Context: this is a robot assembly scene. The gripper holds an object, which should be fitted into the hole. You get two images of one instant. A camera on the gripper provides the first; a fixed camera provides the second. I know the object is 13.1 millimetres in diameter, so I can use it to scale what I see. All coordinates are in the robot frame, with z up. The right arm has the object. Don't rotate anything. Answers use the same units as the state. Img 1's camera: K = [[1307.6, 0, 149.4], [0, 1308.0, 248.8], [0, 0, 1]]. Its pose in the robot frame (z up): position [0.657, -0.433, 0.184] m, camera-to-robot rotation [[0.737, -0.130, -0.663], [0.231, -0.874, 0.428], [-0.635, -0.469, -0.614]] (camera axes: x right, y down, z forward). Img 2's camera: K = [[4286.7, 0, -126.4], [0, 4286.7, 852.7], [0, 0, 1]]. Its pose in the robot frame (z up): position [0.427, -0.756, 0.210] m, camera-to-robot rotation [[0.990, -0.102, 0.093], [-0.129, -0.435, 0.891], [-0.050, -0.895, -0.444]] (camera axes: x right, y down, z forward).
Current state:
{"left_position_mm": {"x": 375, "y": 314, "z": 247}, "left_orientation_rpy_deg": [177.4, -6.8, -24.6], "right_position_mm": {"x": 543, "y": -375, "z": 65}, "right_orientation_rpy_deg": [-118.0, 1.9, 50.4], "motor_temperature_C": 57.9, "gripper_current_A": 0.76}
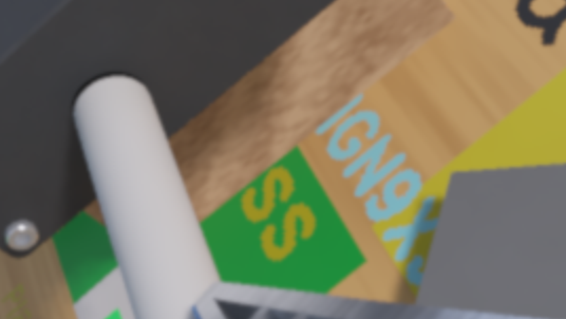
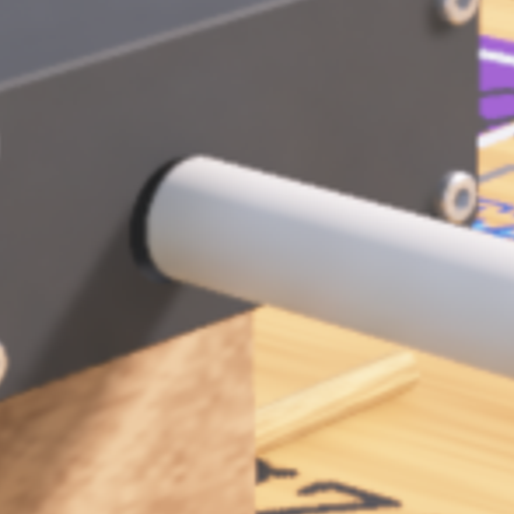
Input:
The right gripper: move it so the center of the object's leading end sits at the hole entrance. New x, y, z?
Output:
{"x": 541, "y": -373, "z": 64}
